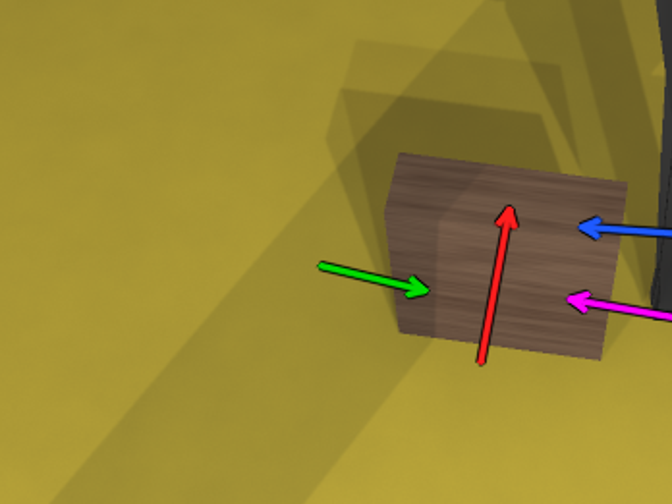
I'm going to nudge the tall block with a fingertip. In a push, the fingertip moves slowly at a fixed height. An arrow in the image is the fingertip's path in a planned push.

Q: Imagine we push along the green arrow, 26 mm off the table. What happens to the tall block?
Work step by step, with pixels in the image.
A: The push goes from [321, 265] to [425, 290].
In the image, it goes mostly right.
The center of mass is at [505, 262]. Projected to the push's height, it's at [505, 275].
The push's line passes below the center of mass.
Pushing right, below the center of mass, turns it counterclockwise.
Answer: It slides, and turns counterclockwise by about 10° (seen from above).
